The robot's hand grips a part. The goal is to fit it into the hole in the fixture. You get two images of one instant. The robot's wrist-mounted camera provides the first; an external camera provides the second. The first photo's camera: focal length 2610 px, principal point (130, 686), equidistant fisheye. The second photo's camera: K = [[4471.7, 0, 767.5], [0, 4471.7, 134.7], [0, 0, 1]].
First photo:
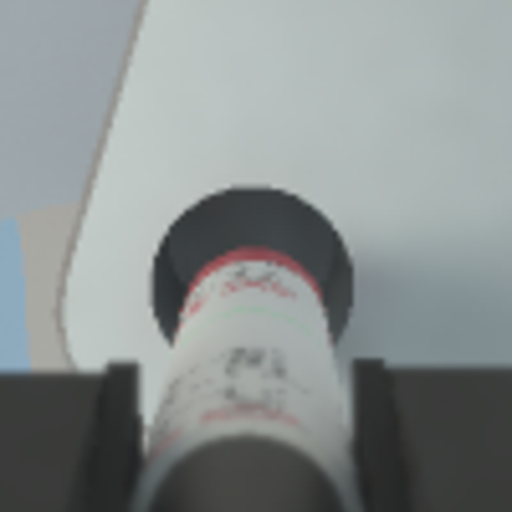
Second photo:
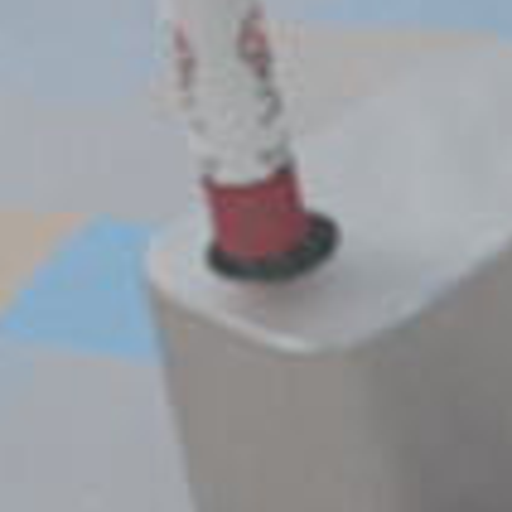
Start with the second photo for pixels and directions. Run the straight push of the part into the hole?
Yes. It's lined up and straight, so guide it straight in.
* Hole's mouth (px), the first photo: (252, 287)
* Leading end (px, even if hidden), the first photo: (254, 316)
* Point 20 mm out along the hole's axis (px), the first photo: (252, 321)
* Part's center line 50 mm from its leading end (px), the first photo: (250, 433)
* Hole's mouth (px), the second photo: (273, 245)
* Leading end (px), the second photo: (262, 238)
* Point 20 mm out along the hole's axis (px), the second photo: (239, 80)
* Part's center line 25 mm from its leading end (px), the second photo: (217, 28)
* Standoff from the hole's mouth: 2.1 mm
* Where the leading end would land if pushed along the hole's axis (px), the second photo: (265, 254)
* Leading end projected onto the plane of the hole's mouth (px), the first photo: (254, 312)
